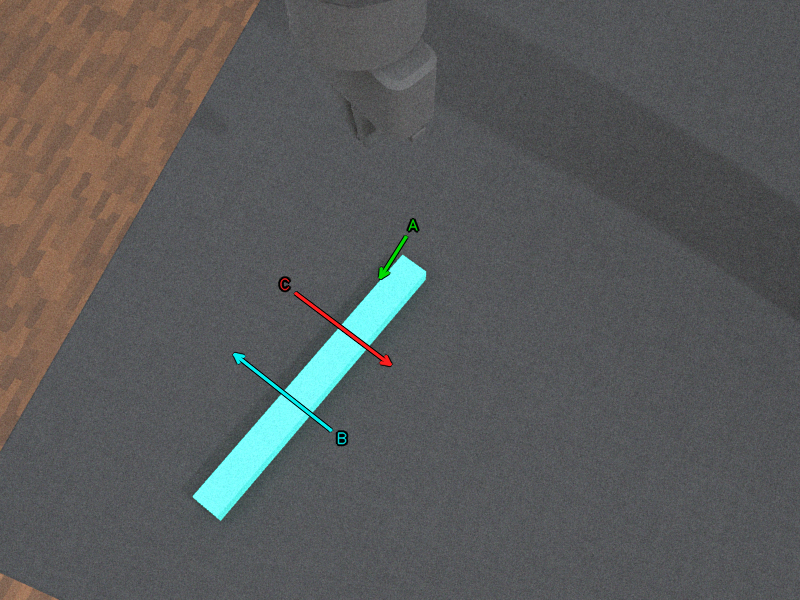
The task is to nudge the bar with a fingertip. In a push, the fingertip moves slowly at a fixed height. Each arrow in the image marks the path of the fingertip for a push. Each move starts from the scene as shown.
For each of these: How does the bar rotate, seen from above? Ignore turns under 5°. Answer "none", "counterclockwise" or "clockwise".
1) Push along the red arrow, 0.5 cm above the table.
clockwise
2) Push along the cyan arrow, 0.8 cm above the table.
clockwise
